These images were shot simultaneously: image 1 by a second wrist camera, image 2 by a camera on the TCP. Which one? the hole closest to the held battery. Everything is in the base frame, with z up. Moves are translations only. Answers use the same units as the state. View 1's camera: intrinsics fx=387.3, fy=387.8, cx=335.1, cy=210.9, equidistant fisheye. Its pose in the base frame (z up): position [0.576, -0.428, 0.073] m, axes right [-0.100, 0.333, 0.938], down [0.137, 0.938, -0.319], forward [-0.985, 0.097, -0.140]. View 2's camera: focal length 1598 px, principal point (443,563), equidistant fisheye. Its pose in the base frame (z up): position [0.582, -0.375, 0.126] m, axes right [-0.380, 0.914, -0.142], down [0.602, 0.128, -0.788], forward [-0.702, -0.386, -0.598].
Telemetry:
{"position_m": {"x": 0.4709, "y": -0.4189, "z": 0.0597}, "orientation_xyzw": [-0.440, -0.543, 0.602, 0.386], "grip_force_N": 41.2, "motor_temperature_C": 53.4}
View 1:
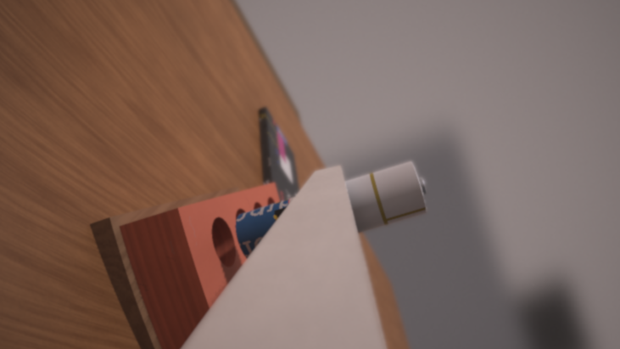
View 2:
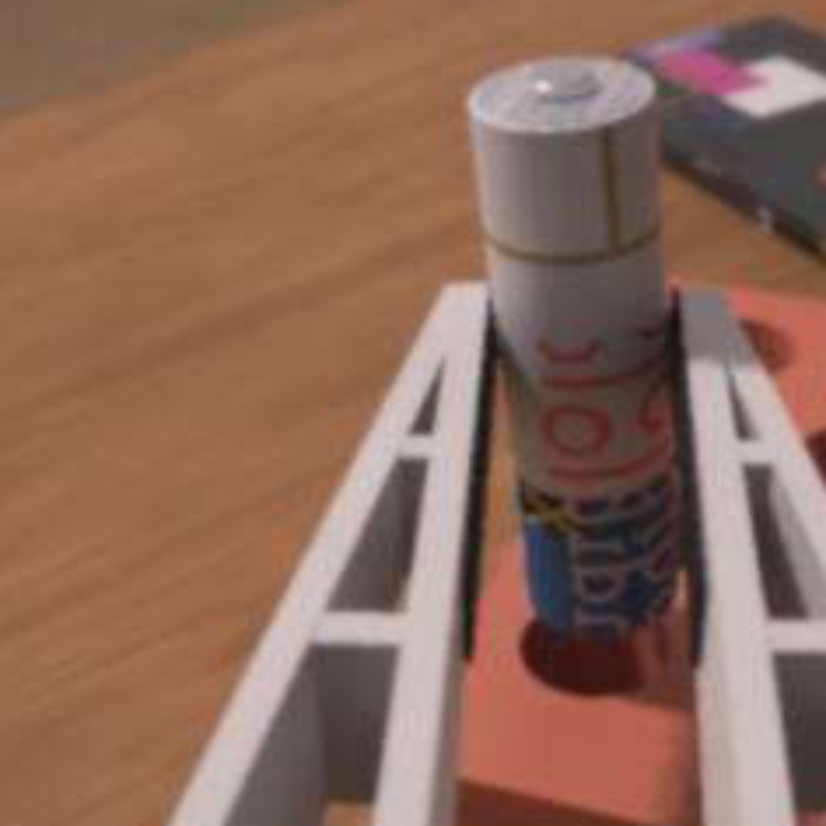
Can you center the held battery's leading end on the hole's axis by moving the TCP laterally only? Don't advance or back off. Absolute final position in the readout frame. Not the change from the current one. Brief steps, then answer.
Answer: Now at {"x": 0.4709, "y": -0.4189, "z": 0.0597}
Move by {"x": 0.0004, "y": -0.0007, "z": 0.0001}
x: 0.4709 + 0.0004 = 0.4713
y: -0.4189 - 0.0007 = -0.4196
z: 0.0597 + 0.0001 = 0.0598
Answer: {"x": 0.4713, "y": -0.4196, "z": 0.0598}
